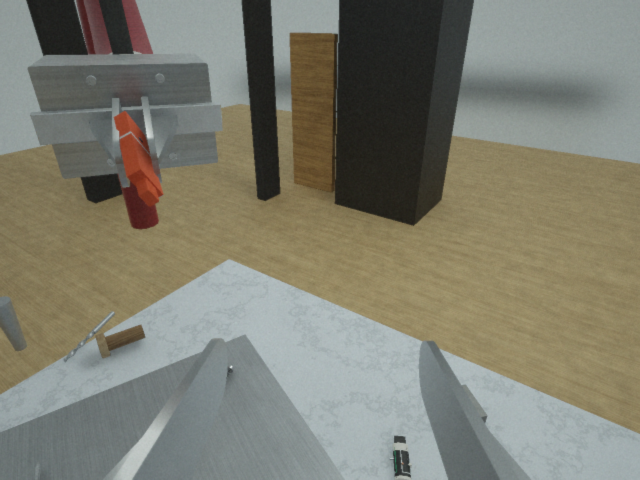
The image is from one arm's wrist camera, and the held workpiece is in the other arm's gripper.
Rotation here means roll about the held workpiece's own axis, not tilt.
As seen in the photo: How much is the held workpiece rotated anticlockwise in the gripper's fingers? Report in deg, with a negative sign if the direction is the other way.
+25
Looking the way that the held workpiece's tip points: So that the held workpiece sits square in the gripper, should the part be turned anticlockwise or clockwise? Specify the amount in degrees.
25 deg anticlockwise
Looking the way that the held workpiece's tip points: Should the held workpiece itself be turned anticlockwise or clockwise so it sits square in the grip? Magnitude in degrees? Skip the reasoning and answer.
25 deg anticlockwise
